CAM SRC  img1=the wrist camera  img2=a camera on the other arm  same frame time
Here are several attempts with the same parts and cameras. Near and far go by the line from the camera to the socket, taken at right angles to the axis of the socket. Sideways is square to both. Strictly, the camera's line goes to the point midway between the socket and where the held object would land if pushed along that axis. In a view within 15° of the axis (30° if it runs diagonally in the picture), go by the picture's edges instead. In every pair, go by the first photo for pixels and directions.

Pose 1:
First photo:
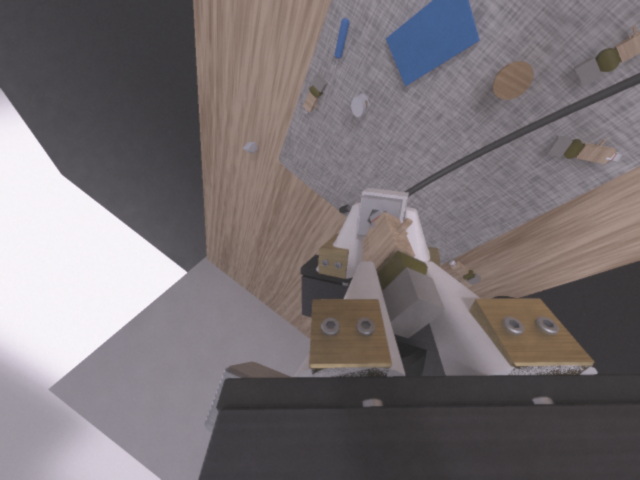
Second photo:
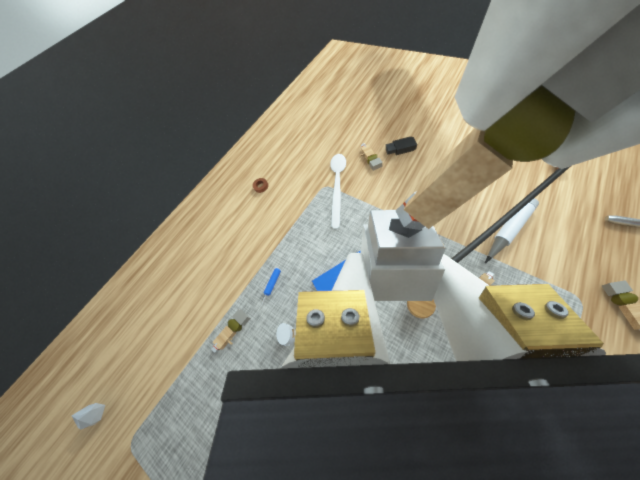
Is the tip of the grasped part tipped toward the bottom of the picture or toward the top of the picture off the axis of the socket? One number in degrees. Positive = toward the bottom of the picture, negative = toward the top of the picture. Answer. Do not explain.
-20
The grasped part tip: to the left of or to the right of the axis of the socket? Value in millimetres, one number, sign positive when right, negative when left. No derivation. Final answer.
1.3
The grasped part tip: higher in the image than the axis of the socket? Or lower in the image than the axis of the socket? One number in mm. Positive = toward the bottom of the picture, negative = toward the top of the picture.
-1.2

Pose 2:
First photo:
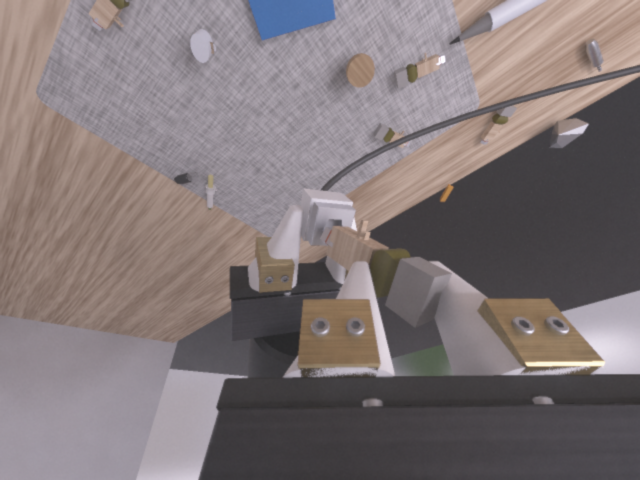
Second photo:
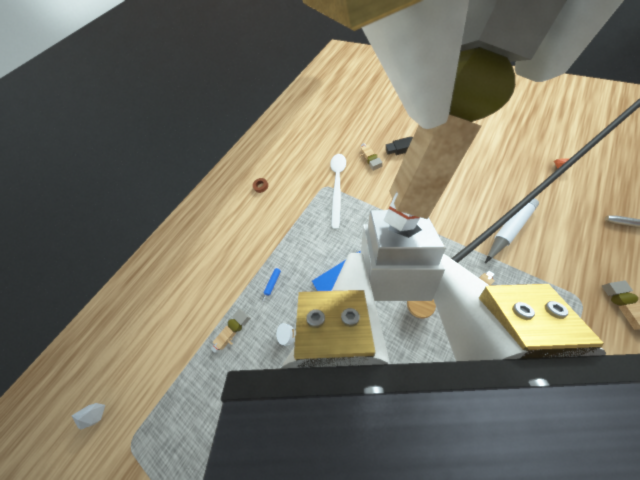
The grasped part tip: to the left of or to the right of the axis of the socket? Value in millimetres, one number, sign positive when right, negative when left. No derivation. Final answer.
-4.0

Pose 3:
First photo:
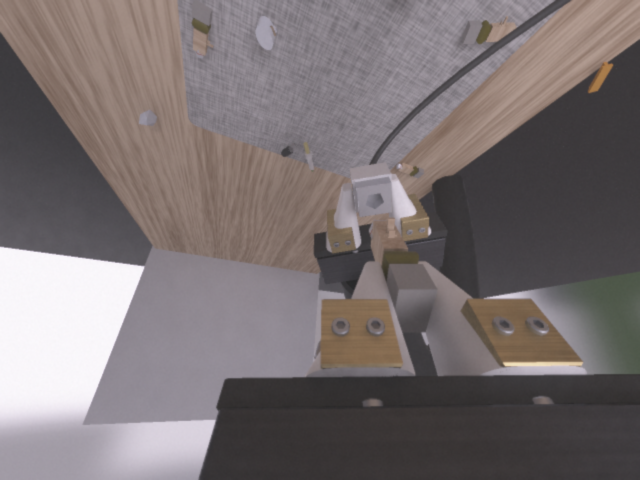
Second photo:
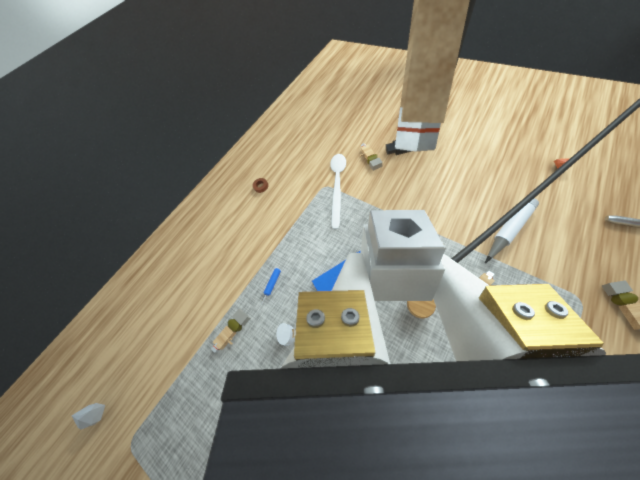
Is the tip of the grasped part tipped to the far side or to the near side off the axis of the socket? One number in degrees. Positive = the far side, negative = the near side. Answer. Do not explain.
11
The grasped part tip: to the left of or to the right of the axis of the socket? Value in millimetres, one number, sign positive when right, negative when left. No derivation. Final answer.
-1.8
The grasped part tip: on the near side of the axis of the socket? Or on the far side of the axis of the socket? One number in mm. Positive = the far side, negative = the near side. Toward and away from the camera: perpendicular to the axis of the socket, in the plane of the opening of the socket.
-1.1

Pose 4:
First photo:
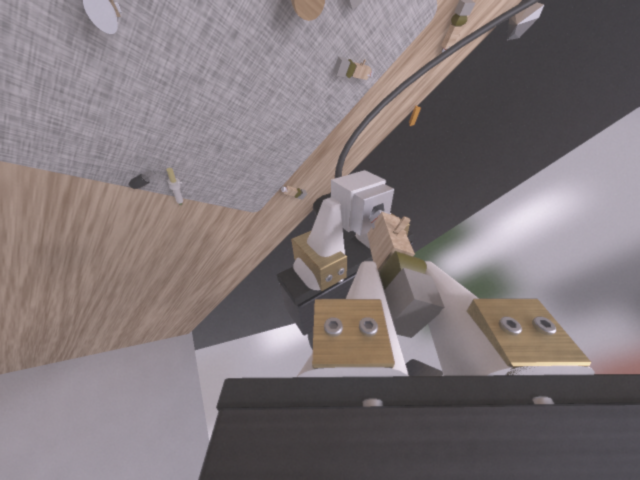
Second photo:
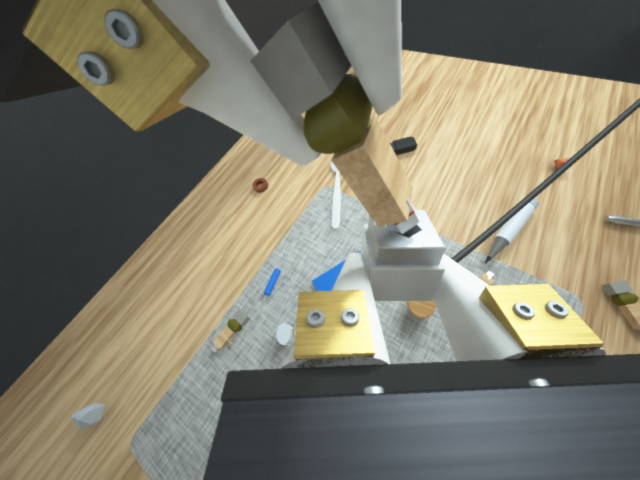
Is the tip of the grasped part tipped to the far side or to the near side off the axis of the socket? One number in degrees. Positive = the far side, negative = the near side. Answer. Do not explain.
27
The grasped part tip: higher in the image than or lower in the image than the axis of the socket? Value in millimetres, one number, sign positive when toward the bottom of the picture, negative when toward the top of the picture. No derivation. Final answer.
1.5

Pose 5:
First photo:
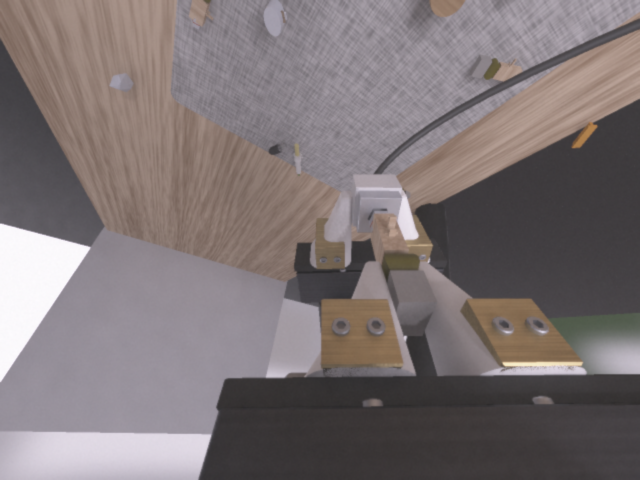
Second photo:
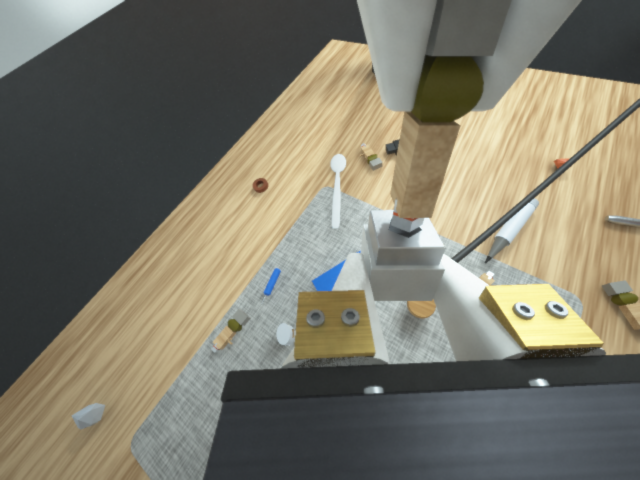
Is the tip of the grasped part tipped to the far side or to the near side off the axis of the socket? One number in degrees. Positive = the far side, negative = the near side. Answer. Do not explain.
0
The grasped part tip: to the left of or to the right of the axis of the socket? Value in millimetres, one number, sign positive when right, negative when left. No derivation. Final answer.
0.0
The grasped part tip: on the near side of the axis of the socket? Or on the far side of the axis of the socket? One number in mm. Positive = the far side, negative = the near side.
0.0

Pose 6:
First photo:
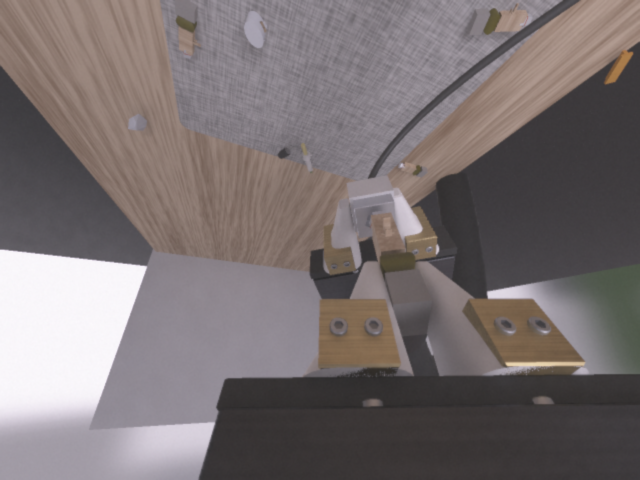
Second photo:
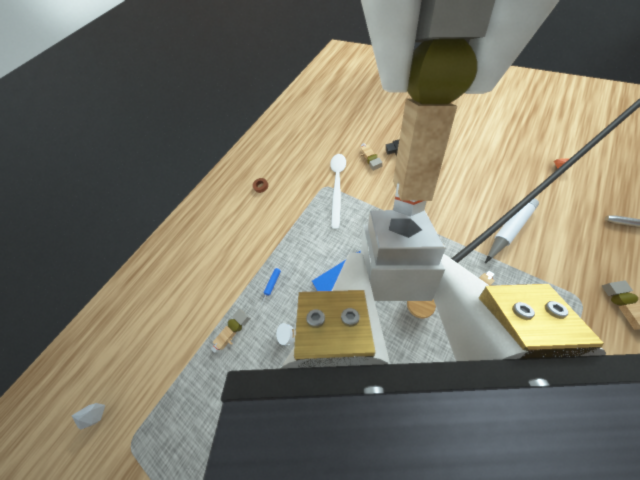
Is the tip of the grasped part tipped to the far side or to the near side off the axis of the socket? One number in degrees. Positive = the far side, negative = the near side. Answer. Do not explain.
3
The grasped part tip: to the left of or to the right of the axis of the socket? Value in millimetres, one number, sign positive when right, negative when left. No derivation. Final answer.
2.1
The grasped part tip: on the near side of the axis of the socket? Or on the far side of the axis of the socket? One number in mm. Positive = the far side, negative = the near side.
-4.5
